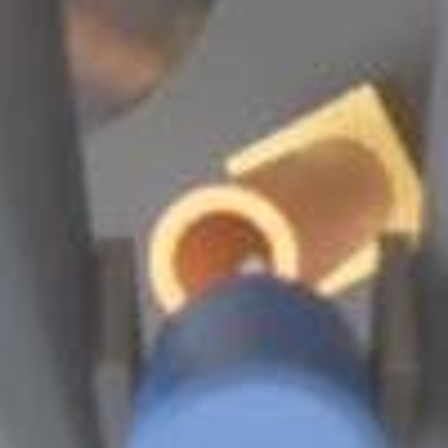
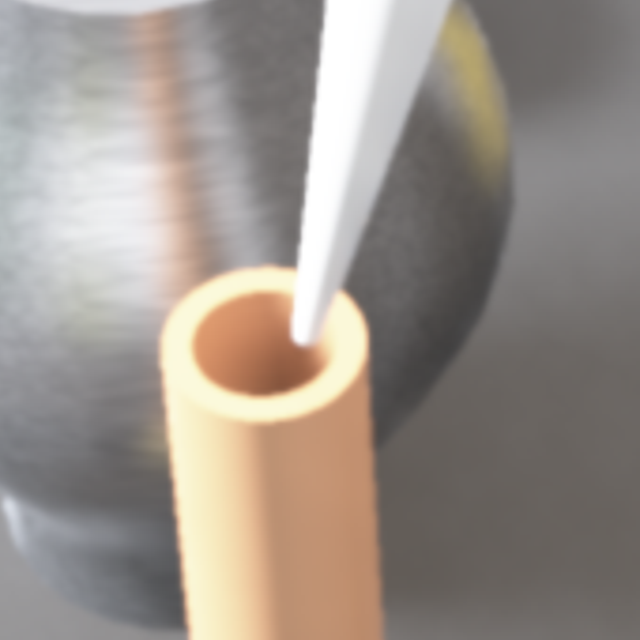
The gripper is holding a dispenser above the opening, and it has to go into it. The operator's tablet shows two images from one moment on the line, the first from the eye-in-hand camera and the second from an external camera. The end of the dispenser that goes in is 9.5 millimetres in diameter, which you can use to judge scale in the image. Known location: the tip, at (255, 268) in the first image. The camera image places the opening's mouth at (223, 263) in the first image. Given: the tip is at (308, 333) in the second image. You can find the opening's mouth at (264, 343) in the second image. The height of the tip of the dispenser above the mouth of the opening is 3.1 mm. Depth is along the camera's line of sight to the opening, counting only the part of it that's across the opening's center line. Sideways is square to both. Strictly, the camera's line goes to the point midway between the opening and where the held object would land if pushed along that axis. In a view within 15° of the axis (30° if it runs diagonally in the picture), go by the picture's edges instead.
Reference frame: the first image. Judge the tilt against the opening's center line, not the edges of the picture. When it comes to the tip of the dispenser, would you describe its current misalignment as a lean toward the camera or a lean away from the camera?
Away
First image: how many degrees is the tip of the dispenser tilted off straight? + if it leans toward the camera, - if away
-11°
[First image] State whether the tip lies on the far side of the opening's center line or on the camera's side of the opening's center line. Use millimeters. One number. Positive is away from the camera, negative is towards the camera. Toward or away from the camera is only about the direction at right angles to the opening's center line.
-3
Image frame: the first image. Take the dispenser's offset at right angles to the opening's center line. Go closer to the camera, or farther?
Farther.
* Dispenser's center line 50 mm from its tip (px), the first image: (256, 374)
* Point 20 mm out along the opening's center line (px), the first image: (168, 295)
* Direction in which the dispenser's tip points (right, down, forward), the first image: [0.05, -0.30, 0.95]
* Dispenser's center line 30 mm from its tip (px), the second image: (372, 67)
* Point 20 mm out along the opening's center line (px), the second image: (247, 142)
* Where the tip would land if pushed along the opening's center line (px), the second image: (310, 363)
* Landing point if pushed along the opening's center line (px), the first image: (262, 263)
